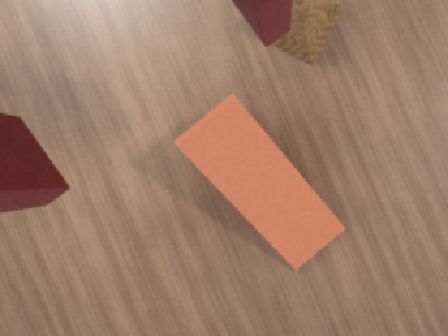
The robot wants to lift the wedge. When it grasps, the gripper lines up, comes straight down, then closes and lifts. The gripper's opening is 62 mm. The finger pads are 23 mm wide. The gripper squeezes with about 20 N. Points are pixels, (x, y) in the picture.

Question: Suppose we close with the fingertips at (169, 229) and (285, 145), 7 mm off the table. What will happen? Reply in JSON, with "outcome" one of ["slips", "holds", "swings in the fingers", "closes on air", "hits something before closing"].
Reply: {"outcome": "holds"}
